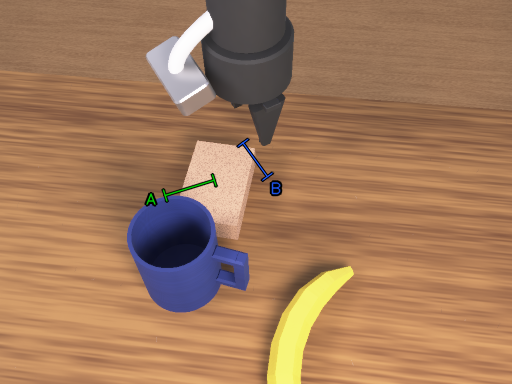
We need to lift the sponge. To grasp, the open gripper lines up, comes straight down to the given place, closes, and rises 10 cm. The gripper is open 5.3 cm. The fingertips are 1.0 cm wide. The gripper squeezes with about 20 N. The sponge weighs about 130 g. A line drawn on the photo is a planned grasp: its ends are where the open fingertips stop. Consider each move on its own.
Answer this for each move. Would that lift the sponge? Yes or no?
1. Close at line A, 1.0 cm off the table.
No
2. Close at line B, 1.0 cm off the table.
No
